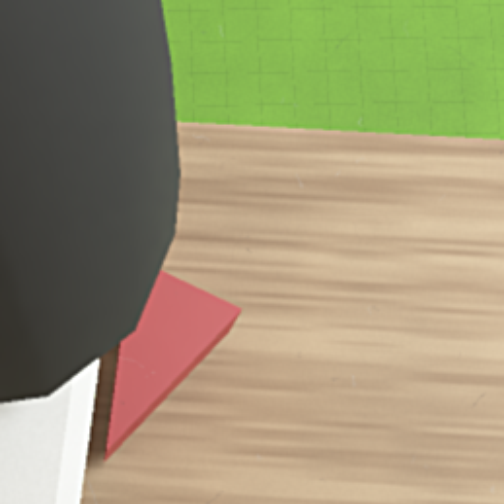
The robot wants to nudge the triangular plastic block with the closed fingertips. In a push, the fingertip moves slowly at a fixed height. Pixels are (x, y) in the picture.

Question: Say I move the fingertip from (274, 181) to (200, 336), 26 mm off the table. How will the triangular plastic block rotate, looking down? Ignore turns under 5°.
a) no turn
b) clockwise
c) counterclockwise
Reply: b
